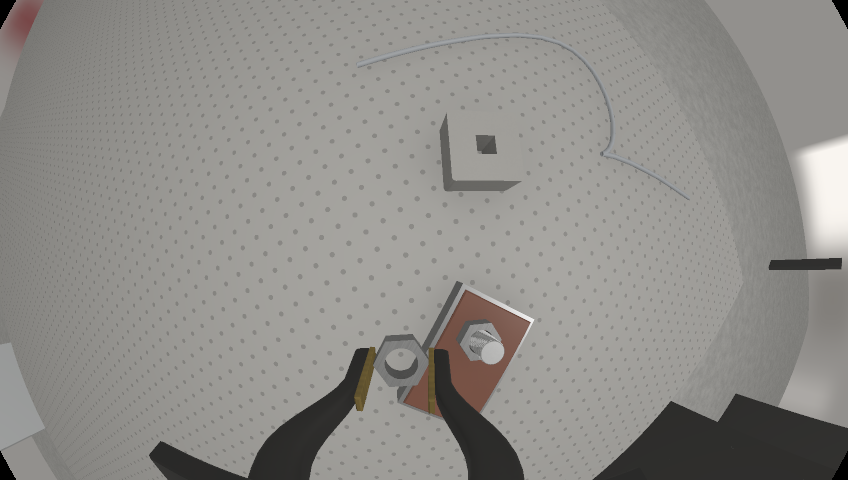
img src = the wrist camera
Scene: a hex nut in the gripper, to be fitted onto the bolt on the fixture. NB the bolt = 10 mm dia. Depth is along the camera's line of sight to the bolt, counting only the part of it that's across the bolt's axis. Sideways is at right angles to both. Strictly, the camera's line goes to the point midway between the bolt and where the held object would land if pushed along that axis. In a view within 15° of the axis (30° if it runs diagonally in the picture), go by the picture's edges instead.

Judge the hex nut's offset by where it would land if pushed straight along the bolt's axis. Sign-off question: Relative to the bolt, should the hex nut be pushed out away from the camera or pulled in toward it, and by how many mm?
Out away from the camera, 17.2 mm
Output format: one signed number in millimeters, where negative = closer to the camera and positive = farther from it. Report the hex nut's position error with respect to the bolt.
-17.2
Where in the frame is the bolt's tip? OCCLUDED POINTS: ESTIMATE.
(492, 353)
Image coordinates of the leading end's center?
(400, 356)
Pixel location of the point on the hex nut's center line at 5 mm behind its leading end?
(401, 360)
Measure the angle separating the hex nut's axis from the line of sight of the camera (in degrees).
18°
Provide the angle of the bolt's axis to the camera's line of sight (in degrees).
27°
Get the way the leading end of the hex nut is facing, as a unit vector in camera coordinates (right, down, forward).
[-0.11, 0.08, 0.99]
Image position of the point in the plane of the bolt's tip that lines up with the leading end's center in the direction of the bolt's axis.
(400, 355)
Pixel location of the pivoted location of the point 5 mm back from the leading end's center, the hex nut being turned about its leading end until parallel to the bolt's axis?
(401, 361)
